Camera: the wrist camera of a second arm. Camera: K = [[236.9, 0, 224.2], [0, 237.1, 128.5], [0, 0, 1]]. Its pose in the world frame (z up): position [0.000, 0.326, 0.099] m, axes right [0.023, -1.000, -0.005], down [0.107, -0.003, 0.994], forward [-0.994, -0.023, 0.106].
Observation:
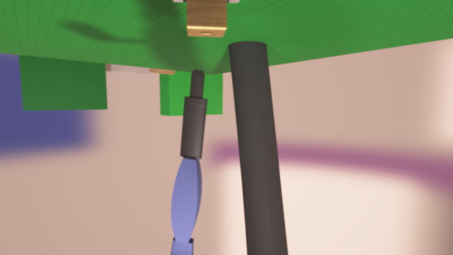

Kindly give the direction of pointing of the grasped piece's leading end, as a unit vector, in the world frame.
[0.13, -0.11, -0.99]
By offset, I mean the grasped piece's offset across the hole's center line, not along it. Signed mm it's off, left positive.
2.4 mm
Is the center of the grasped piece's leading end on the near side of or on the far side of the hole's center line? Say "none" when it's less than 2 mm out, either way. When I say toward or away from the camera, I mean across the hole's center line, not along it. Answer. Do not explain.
near side
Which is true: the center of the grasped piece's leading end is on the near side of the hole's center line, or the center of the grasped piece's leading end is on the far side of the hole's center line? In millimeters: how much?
2.9 mm to the near side
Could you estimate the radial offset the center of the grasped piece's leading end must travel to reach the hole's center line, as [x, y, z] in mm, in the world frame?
[-3.1, -2.2, 0.0]
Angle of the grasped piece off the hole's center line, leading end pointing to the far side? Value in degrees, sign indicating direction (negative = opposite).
-8
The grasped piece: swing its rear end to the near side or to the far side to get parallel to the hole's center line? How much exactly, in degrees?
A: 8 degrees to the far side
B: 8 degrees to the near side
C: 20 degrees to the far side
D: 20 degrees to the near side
B
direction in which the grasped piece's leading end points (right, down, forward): [0.12, -0.97, -0.23]
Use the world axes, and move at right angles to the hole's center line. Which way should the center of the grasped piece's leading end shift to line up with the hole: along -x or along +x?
-x
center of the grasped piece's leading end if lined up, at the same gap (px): (206, 71)
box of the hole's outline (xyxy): [198, 32, 213, 34]
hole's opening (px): (206, 33)
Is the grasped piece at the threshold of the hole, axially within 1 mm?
no
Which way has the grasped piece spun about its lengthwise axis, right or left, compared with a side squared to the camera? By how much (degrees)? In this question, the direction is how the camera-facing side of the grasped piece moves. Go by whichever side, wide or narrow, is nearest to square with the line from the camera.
Unclear from this view: somewhere between 19 degrees left and 15 degrees right. A closer look or another angle would help.
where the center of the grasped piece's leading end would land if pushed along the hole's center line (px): (197, 29)
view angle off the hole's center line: 74 degrees
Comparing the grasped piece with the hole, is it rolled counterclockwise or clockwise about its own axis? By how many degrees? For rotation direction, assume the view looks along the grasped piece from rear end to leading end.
Unclear from this view: probably between 10 degrees clockwise and 24 degrees counterclockwise. A closer look or another angle would help.
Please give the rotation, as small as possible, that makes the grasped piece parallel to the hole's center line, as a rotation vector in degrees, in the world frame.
[7, 8, 0]
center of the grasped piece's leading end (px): (198, 70)
